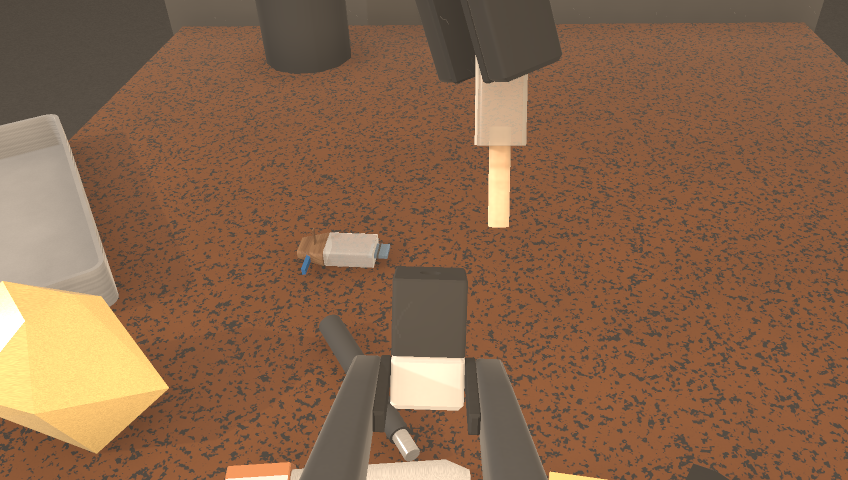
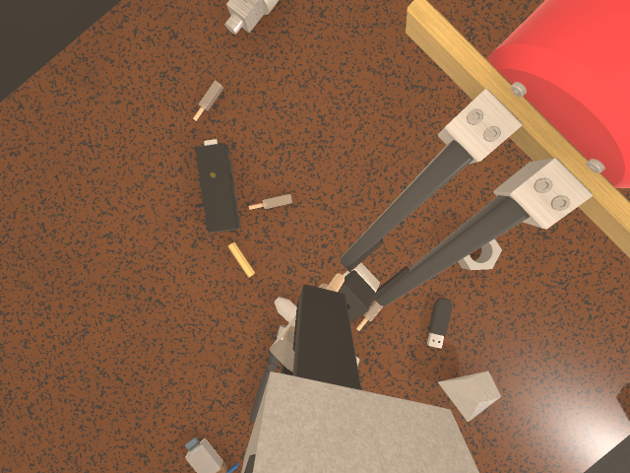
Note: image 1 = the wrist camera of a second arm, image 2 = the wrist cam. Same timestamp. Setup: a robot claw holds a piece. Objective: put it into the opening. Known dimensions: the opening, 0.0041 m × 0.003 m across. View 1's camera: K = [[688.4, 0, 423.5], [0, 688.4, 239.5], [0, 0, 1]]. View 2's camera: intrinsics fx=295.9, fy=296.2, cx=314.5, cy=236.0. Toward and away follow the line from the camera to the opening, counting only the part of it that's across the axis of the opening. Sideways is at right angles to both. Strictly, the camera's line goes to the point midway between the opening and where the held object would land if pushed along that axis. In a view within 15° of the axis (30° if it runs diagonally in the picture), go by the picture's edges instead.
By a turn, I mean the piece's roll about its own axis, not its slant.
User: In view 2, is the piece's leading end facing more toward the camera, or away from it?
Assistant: Away
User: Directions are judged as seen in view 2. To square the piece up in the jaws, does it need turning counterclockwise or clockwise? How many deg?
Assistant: 24.5° counterclockwise
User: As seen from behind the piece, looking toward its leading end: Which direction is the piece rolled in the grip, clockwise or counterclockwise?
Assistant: Clockwise
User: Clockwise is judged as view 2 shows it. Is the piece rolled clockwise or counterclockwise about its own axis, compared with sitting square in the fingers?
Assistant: Clockwise
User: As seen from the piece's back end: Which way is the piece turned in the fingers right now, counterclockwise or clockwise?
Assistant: Clockwise
